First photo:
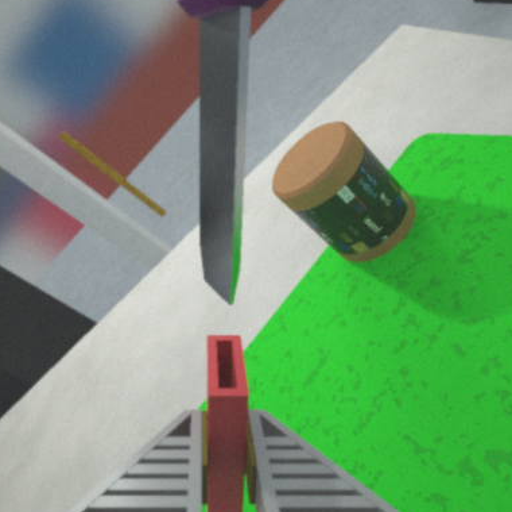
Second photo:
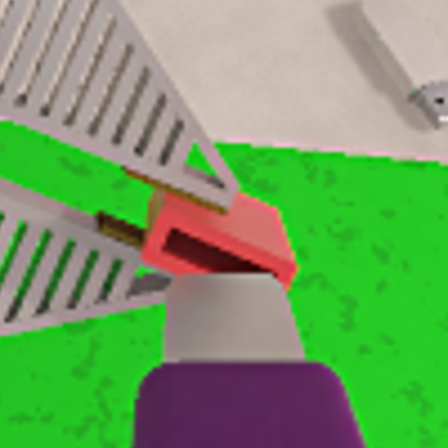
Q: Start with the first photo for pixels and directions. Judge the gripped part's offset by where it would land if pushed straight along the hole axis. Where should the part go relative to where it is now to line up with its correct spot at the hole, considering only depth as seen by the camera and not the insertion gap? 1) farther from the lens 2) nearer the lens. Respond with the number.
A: 1

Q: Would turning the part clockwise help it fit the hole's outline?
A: Yes.

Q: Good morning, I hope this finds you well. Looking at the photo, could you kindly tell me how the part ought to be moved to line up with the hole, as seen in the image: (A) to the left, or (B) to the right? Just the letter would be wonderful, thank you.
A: B

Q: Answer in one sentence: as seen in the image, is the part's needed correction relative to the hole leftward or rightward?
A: Its needed correction is rightward.

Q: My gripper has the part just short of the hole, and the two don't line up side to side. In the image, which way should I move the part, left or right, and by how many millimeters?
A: Right, 2 mm
